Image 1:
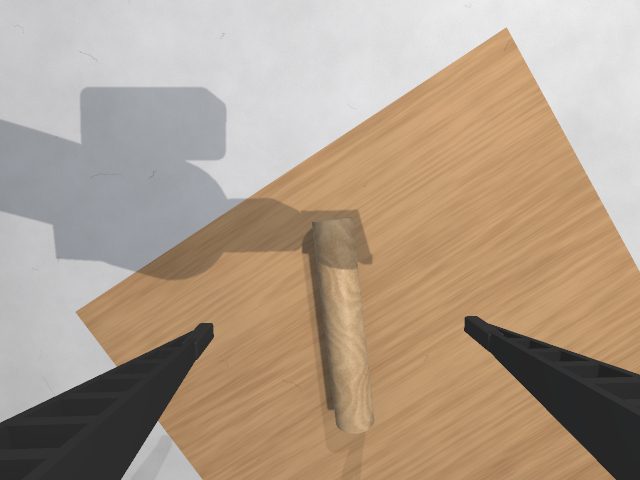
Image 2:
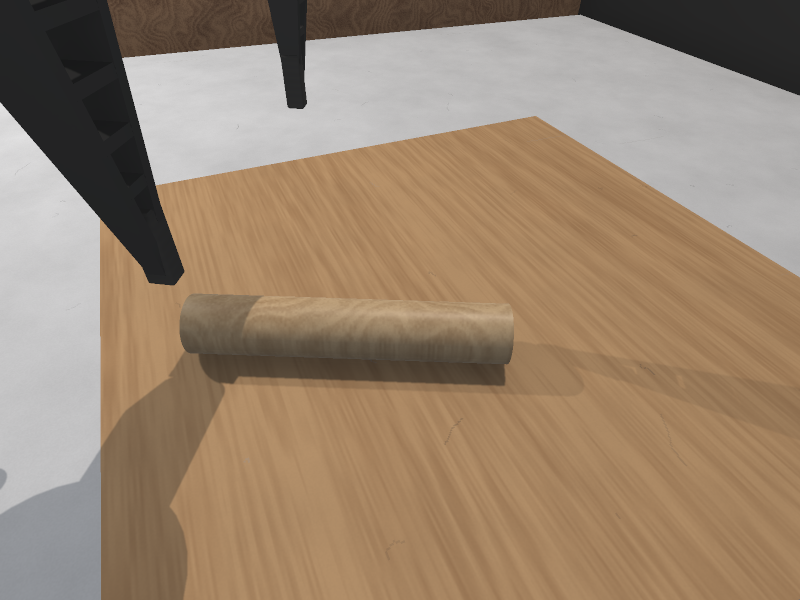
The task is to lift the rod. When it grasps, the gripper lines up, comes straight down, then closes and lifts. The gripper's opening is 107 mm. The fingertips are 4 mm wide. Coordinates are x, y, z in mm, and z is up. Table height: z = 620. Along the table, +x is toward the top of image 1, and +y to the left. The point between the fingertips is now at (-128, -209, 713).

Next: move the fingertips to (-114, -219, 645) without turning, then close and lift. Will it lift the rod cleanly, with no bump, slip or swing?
No

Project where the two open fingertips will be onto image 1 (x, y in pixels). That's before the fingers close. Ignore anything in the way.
(260, 267) and (431, 263)

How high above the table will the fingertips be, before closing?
25 mm

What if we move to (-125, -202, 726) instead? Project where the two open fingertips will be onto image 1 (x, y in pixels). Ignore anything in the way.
(185, 334) and (462, 327)

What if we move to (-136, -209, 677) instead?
(234, 320) and (433, 314)

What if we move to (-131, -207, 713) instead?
(207, 337) and (457, 331)

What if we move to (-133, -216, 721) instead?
(225, 350) and (489, 343)

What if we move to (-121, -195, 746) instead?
(139, 346) and (468, 337)

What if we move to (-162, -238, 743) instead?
(275, 457) and (580, 447)

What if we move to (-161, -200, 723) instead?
(185, 418) and (448, 410)

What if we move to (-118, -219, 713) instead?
(236, 307) and (487, 300)
